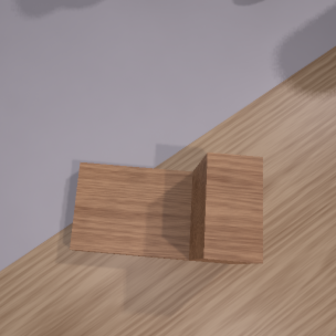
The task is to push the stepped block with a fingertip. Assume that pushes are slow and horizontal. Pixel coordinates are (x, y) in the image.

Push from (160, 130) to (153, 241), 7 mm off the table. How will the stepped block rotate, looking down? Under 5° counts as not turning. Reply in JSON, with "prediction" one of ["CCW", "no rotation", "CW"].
{"prediction": "CCW"}
